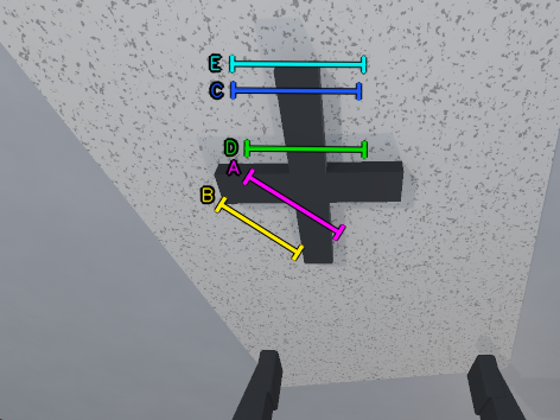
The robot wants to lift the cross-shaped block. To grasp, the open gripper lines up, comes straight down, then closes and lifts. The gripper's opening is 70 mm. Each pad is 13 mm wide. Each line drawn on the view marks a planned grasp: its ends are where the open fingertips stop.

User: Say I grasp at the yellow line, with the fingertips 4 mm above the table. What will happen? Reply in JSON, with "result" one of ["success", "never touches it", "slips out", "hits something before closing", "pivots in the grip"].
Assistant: {"result": "hits something before closing"}
